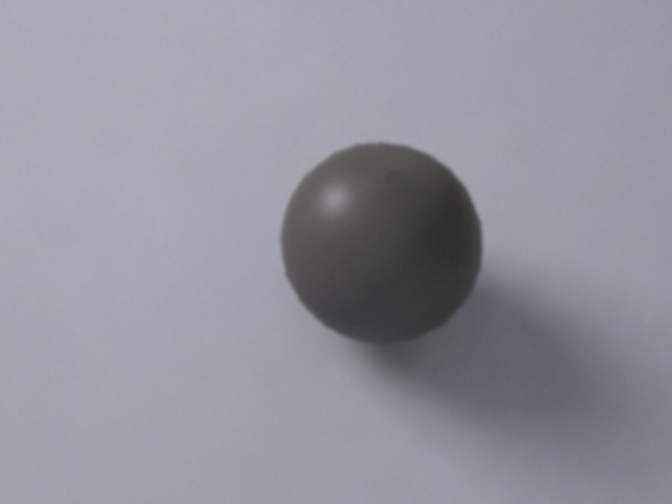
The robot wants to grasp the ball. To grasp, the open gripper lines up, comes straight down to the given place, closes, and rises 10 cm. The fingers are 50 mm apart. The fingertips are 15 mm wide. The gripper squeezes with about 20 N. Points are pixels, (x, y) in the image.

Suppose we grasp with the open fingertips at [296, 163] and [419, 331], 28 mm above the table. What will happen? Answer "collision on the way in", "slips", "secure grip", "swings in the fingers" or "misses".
secure grip
